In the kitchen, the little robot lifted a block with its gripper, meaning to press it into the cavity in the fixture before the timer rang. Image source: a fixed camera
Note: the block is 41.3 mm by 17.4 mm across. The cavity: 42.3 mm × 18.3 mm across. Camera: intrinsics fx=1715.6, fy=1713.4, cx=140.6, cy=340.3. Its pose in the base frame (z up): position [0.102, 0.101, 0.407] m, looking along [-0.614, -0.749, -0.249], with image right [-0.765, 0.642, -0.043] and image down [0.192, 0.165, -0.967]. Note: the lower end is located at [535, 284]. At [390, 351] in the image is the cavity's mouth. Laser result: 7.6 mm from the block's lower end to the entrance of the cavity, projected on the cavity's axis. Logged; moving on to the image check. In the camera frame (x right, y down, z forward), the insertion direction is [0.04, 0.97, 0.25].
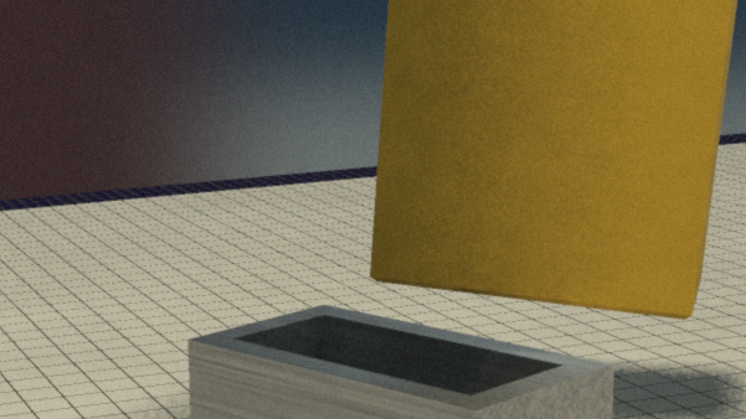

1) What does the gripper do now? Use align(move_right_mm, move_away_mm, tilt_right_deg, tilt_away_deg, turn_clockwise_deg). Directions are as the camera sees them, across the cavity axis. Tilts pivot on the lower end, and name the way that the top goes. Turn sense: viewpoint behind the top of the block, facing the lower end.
align(-19.0, -6.6, -4, 3, 29)
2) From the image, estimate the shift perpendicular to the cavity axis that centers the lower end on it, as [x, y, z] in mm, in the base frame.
[17.2, -10.4, 0.0]
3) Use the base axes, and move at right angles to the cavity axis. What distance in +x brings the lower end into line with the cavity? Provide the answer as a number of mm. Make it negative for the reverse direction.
17
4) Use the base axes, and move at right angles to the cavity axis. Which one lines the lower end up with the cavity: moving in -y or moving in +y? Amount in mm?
-y, 10 mm
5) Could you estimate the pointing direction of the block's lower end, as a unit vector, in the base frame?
[0.01, -0.09, -1.00]
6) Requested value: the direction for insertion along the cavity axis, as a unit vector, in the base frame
[0.00, 0.00, -1.00]
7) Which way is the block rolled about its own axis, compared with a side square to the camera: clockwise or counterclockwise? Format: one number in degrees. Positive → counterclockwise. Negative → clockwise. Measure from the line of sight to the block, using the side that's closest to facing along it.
-7
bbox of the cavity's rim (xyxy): [232, 314, 563, 395]
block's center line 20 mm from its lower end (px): [549, 137]
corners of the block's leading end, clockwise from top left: [402, 253], [693, 287], [684, 319], [376, 281]
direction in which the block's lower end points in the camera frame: [-0.02, 0.95, 0.32]
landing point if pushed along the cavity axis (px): [534, 339]
